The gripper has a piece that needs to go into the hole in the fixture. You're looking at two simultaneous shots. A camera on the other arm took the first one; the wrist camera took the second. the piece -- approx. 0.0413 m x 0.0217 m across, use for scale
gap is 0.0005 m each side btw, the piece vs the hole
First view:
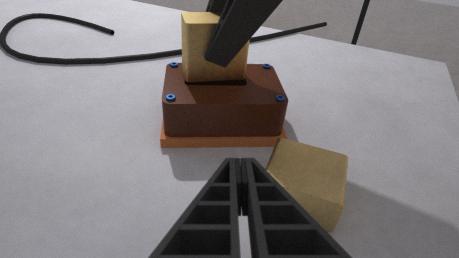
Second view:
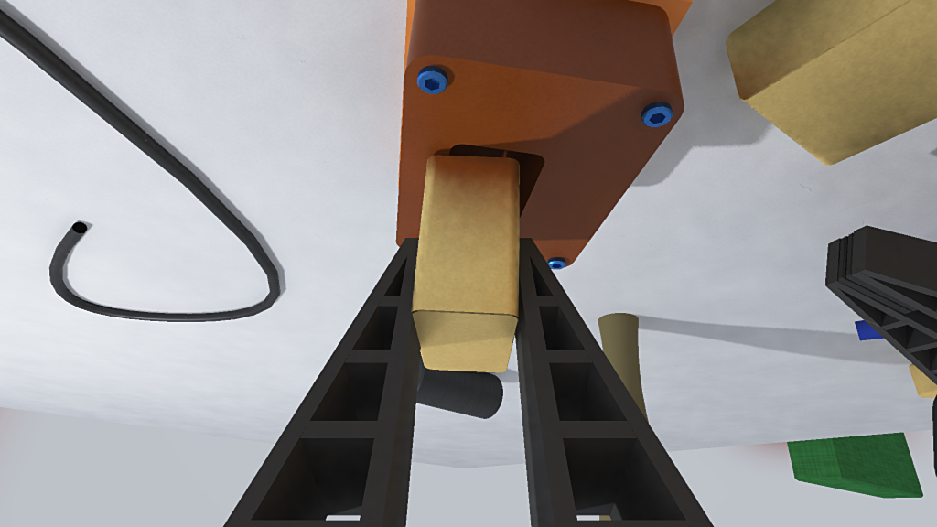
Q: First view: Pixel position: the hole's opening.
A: (215,77)

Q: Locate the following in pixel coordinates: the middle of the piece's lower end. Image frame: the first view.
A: (213,73)

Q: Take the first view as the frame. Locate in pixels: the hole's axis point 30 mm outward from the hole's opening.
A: (217,35)

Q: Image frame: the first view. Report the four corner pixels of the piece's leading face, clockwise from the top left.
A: (181,67), (237,65), (246,79), (185,82)

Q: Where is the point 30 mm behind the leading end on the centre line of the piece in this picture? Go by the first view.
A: (215,31)

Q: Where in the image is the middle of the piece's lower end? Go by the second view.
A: (472,205)

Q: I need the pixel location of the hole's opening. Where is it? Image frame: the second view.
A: (484,199)

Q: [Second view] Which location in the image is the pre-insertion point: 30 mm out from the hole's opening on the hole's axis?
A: (479,304)

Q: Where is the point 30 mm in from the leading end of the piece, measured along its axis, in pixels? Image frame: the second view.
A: (467,310)

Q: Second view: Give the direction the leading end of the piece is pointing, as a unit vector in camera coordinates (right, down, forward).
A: [0.05, -0.89, 0.46]

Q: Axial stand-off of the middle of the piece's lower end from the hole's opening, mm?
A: 1.5 mm

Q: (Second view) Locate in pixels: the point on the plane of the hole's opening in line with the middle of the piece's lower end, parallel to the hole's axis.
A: (473,201)

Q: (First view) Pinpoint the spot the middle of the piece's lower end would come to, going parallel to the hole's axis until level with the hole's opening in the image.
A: (213,75)

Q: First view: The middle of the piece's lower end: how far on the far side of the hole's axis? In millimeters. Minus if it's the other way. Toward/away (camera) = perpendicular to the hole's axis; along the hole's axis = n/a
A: +2.7

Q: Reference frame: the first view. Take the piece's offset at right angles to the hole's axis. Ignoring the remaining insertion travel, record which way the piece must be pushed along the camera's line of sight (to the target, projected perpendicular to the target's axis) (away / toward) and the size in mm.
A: Toward, 2.7 mm

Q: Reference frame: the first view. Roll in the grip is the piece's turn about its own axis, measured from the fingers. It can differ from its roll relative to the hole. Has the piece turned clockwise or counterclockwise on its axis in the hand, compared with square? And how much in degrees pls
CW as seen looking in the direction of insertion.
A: 0 degrees

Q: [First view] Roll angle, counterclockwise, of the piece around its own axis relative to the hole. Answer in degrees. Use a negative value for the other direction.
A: +9

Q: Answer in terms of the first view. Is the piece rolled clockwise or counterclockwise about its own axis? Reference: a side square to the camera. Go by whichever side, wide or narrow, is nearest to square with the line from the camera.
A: Counterclockwise
